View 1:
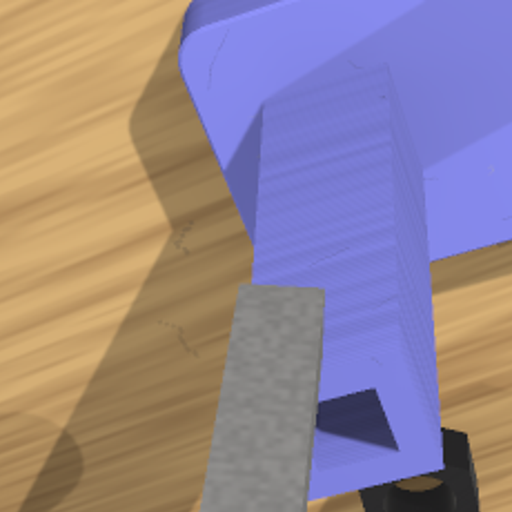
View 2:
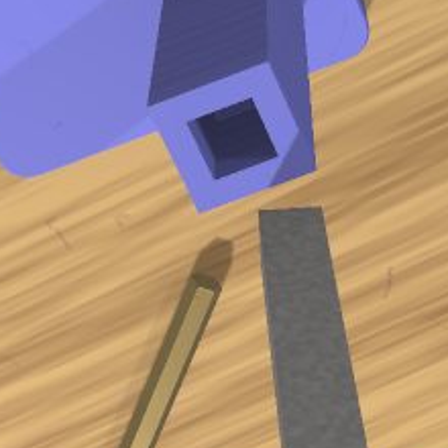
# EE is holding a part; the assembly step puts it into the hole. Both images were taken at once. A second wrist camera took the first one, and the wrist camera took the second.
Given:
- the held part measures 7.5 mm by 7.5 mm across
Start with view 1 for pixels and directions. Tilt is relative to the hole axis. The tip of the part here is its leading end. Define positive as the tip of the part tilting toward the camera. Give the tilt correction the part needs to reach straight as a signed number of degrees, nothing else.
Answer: 1.5
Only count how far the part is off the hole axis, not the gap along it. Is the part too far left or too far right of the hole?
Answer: left
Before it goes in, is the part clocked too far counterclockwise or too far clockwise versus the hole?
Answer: clockwise
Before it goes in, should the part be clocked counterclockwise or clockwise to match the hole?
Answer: counterclockwise
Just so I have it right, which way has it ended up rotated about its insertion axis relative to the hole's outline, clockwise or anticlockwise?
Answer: Clockwise
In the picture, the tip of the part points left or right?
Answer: right
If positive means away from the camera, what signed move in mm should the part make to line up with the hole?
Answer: +12.8 mm
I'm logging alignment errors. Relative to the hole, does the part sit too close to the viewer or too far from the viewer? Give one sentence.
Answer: It sits too close to the viewer.
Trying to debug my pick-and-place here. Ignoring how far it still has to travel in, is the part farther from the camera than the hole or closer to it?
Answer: Closer
